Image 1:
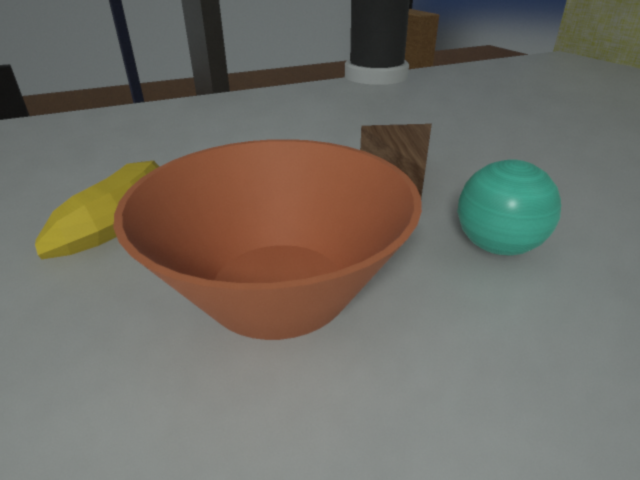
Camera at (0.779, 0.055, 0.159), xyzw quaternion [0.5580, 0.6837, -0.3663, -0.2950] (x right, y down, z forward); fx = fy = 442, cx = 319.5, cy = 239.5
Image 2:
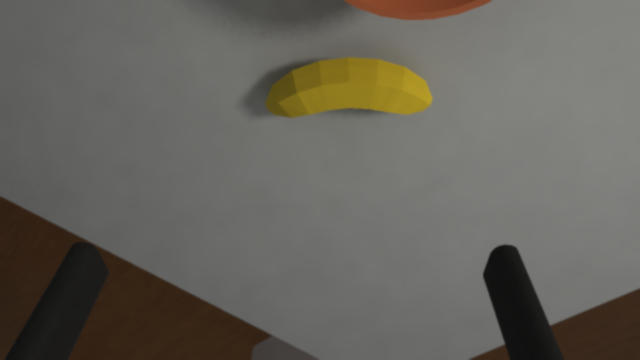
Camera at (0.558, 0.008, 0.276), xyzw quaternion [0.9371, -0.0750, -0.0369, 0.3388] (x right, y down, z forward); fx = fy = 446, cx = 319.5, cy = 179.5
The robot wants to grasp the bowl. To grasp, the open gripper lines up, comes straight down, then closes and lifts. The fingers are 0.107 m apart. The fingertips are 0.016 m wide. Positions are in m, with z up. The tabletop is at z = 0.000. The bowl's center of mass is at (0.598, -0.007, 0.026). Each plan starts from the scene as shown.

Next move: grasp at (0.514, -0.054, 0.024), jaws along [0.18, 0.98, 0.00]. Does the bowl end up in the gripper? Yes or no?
No

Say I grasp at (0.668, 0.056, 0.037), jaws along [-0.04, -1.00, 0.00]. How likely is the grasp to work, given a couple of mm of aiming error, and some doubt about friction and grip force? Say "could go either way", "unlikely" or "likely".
unlikely
